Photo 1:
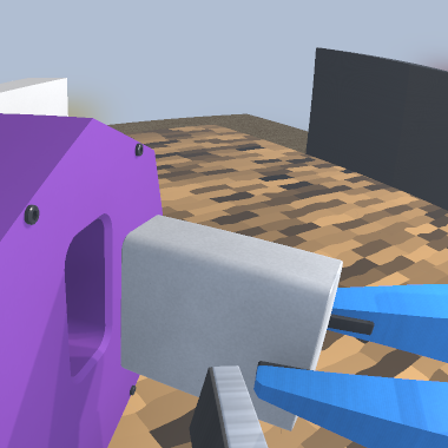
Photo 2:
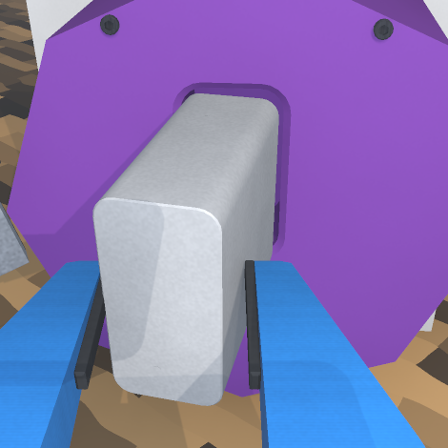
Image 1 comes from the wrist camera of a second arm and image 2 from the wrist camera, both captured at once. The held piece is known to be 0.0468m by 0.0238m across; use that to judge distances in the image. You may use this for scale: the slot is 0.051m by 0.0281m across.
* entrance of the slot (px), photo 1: [91, 301]
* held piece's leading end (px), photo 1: [140, 293]
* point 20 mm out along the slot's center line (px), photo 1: [148, 315]
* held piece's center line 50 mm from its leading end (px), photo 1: [297, 342]
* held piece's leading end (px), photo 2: [230, 184]
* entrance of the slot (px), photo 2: [231, 178]
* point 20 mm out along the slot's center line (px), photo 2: [224, 212]
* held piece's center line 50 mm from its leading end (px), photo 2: [171, 293]
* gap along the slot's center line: 17 mm
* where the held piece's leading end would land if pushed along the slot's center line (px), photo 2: [235, 157]
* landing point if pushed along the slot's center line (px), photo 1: [93, 282]

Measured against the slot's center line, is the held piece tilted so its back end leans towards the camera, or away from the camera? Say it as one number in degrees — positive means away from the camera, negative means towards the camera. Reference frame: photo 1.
-7

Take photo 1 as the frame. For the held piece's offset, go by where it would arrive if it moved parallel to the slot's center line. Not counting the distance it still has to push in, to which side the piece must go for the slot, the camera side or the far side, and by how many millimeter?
To the far side, 3 mm.

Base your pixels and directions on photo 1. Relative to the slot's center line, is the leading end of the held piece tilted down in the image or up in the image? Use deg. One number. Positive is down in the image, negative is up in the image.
-4

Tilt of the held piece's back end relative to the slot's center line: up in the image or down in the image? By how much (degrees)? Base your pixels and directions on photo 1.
down, 4°

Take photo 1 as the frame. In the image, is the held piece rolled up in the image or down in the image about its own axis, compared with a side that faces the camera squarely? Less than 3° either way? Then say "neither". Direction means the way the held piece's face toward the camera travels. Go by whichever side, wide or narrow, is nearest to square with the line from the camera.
down
